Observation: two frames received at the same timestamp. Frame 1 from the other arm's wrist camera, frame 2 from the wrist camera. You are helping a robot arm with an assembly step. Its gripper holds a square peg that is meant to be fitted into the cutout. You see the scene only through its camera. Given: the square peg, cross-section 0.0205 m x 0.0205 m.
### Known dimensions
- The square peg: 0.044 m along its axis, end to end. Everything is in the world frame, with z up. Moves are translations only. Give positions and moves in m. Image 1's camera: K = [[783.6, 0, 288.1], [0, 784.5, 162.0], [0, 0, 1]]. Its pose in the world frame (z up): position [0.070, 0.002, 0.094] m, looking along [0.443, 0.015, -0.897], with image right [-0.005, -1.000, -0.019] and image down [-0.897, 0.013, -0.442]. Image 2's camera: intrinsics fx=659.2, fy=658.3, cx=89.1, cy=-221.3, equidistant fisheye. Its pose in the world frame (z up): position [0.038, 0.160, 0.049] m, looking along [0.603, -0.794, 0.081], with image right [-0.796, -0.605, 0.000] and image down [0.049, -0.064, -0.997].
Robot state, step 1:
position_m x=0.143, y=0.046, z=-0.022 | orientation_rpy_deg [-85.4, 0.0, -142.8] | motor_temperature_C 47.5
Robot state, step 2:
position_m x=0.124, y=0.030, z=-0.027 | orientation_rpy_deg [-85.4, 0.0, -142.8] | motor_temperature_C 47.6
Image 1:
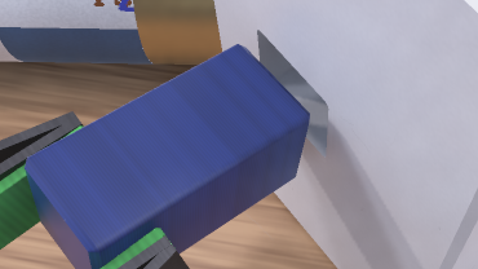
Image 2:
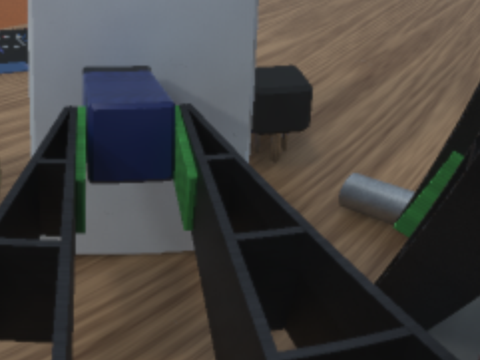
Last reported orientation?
[-85.4, 0.0, -142.8]
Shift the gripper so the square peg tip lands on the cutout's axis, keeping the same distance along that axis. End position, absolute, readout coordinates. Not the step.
x=0.124, y=0.030, z=-0.027
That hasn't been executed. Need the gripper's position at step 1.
x=0.143, y=0.046, z=-0.022
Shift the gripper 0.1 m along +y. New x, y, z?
x=0.124, y=0.130, z=-0.027
